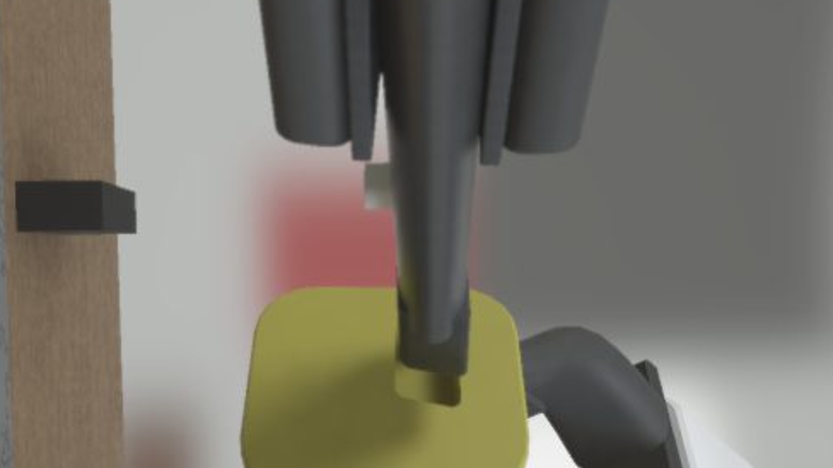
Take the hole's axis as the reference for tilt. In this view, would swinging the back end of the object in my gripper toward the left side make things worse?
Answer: Yes

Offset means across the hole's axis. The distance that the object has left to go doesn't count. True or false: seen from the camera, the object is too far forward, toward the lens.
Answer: True
